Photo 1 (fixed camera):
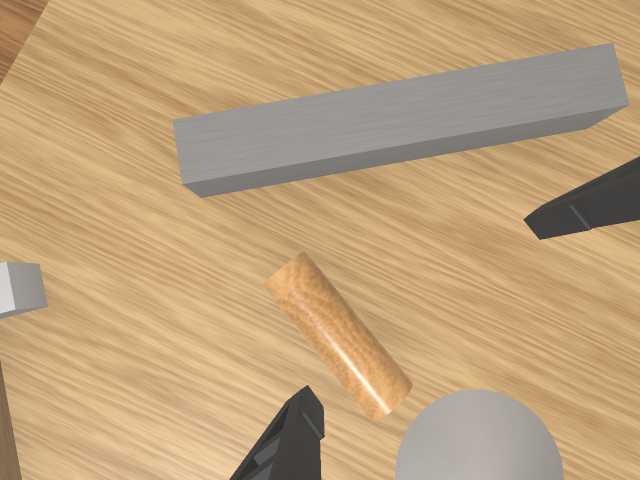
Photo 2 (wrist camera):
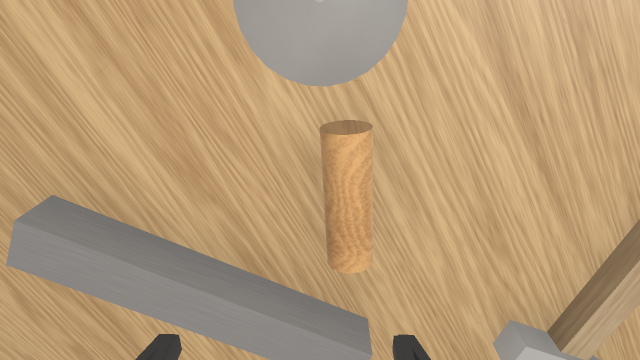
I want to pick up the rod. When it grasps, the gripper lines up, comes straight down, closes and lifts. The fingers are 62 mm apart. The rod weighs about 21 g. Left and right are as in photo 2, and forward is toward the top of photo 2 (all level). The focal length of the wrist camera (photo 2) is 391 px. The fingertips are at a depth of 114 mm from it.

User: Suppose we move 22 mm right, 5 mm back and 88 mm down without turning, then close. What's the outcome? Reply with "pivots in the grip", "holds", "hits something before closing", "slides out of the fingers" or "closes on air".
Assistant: holds
